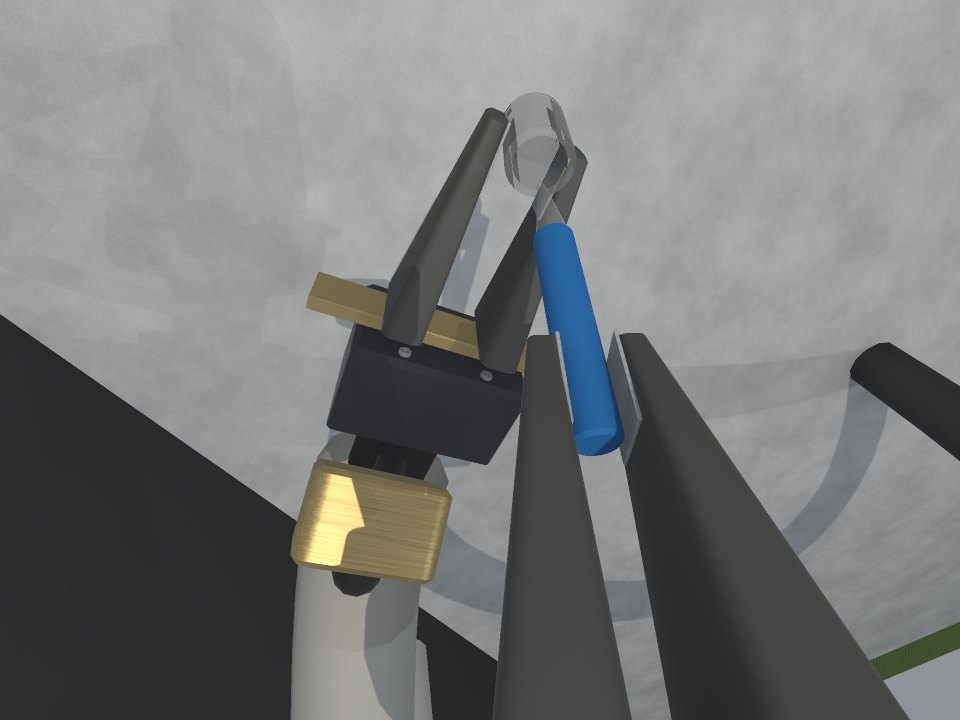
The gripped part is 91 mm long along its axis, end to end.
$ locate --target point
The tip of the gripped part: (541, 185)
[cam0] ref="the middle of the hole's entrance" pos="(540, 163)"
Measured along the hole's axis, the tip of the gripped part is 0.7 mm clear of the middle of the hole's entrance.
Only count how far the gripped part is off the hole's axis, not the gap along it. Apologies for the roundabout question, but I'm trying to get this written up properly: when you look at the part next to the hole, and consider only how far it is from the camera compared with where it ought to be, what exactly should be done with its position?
Move it closer to the camera

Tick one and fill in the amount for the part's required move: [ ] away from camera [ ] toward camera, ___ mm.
Toward camera, 6.7 mm

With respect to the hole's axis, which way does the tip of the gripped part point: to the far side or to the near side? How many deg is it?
8° to the near side

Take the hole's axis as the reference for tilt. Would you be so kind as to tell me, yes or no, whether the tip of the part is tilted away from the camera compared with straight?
No

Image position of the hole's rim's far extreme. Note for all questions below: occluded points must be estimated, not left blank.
(544, 189)

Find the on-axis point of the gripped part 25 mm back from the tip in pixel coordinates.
(552, 237)

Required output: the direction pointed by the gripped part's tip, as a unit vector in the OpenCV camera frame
[-0.06, -0.80, 0.59]

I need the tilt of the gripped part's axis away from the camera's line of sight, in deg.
35

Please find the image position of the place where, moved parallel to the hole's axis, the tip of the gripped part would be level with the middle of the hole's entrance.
(541, 184)

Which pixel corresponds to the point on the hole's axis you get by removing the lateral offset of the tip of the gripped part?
(540, 164)

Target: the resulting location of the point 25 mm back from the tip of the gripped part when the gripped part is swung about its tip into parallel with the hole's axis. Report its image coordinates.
(549, 227)
